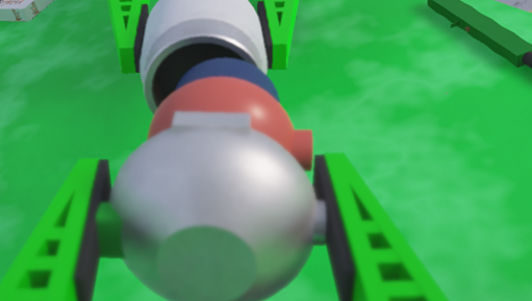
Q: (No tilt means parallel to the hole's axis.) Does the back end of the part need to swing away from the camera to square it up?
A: Yes

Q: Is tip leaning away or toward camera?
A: away

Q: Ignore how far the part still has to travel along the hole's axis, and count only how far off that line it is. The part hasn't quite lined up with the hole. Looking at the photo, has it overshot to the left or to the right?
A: It has overshot to the right.

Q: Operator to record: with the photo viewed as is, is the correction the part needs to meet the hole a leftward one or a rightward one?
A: Leftward

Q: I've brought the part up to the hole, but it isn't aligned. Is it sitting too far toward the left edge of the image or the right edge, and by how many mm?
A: The right edge, 5.1 mm

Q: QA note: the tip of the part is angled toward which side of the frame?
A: Right

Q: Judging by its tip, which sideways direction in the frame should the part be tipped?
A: Left

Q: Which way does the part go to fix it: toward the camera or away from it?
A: Away from the camera, 2.4 mm.
